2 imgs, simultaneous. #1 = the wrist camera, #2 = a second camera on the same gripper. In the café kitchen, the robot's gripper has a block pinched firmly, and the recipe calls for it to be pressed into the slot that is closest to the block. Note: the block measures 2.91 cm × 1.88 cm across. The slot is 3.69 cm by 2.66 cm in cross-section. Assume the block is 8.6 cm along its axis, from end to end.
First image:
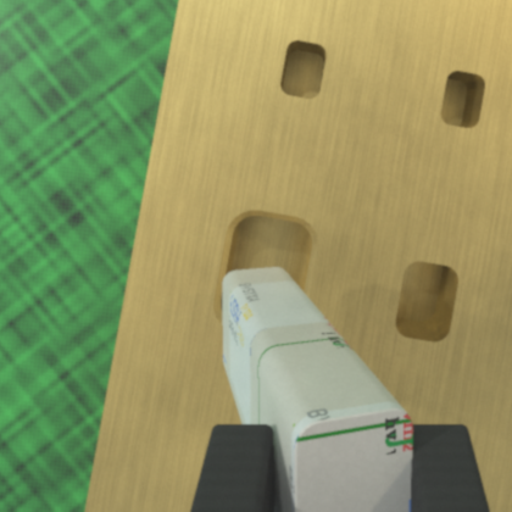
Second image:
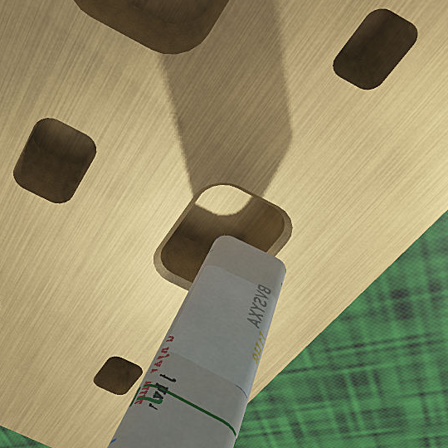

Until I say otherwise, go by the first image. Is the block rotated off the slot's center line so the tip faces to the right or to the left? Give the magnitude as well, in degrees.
left, 15°
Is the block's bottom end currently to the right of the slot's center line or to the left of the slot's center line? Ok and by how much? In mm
left, 1 mm
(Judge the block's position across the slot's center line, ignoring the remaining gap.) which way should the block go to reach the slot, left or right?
right
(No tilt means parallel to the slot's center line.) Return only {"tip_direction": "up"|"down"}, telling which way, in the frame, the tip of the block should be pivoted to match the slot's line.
{"tip_direction": "down"}
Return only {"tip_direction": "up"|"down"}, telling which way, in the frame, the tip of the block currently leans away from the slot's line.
{"tip_direction": "up"}
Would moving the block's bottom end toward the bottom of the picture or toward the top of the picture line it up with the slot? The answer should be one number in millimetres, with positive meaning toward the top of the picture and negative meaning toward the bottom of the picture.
7
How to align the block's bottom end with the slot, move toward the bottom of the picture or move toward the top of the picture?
up
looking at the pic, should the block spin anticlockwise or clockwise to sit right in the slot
clockwise
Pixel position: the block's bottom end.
(255, 318)
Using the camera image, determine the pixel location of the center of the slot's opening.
(266, 274)
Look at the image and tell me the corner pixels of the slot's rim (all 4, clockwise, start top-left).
(236, 212), (316, 226), (296, 336), (215, 323)
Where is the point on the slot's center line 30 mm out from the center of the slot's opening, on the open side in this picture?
(259, 298)
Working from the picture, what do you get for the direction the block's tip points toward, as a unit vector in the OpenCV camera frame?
[-0.31, -0.05, 0.95]
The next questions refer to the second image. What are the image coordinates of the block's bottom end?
(232, 290)
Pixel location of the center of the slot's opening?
(220, 245)
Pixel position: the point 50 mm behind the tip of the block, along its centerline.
(175, 430)
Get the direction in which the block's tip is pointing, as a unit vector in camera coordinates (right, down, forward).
[0.36, -0.41, 0.84]
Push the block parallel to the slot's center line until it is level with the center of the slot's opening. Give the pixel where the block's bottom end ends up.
(232, 230)
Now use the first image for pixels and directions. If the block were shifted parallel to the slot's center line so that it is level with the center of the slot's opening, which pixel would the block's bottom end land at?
(262, 295)
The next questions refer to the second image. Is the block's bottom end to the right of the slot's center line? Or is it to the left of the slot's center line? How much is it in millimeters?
right, 4 mm
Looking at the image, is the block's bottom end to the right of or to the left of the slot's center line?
right
